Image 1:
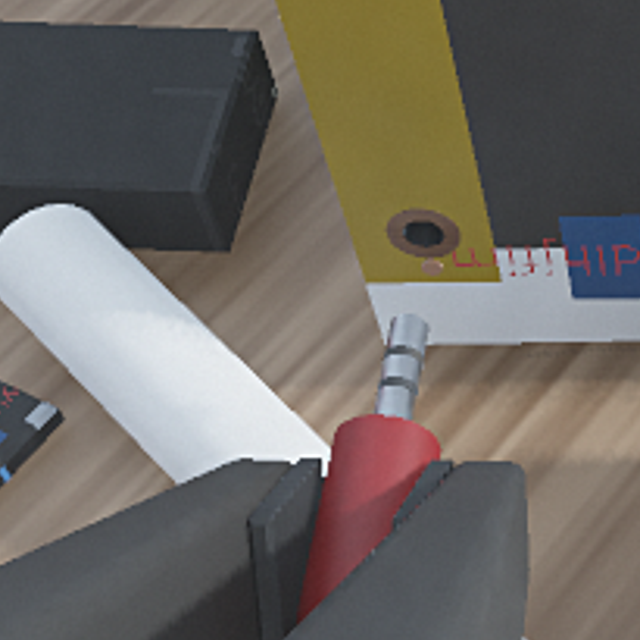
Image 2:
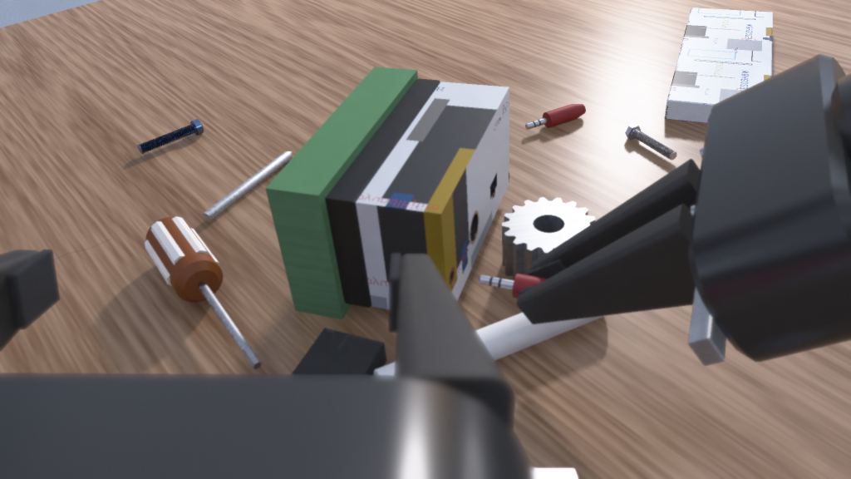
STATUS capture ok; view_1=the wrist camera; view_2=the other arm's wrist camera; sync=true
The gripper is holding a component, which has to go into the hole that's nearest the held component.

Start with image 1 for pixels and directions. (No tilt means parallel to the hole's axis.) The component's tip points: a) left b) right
b
